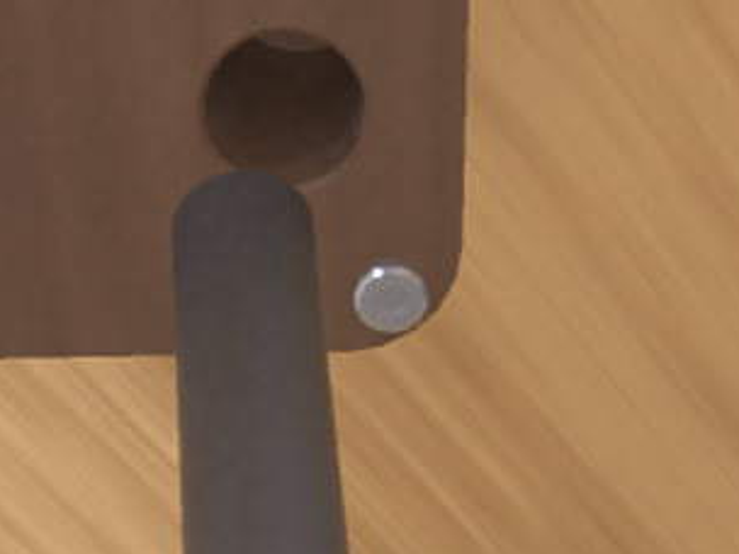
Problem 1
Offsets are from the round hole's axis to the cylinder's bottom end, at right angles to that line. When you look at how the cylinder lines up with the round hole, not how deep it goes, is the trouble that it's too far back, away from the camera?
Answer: Yes
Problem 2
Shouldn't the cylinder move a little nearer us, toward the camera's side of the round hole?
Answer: Yes
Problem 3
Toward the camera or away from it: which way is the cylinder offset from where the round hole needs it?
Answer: Away
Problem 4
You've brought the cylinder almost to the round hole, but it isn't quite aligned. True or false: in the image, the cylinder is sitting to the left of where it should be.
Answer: True
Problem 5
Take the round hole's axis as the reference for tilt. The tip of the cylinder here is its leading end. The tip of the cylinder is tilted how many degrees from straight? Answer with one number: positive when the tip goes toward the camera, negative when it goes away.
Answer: +8.7°
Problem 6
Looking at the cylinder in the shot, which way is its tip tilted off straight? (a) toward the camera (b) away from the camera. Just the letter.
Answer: a
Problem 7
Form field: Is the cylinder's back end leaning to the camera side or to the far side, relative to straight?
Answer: The back end leans 8.7° to the far side.
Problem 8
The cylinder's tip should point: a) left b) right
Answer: b
